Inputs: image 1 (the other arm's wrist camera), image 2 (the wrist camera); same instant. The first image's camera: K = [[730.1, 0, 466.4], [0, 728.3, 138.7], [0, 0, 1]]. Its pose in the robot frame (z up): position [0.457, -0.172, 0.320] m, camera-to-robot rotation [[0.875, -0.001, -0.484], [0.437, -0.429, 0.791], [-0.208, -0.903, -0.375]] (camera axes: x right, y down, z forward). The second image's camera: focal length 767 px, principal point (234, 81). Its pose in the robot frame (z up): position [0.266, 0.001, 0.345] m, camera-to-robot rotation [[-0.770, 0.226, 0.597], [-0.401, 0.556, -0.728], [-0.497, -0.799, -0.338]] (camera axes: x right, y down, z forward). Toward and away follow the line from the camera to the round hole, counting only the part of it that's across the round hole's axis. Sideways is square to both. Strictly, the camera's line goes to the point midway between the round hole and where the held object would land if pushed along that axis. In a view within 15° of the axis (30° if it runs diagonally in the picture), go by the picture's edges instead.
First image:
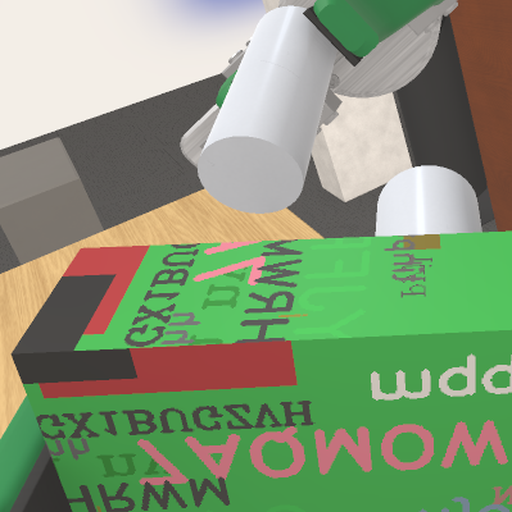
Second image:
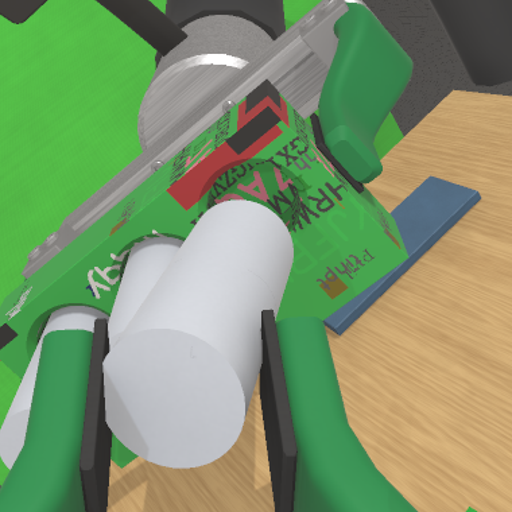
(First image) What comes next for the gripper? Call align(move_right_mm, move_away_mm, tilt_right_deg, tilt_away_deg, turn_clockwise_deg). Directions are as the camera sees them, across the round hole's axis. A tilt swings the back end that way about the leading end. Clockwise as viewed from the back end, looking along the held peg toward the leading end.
align(6.6, 5.8, 1, 12, 0)
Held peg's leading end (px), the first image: (250, 176)
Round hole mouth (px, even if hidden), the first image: (242, 335)
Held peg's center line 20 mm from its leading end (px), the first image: (272, 112)
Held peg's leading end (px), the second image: (242, 249)
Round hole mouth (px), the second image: (253, 210)
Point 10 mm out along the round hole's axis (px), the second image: (253, 230)
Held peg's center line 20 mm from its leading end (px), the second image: (218, 298)
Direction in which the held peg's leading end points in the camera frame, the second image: [0.20, -0.19, 0.96]
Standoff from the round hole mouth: 33.6 mm
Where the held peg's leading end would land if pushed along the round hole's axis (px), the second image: (244, 176)
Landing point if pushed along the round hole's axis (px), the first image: (206, 295)
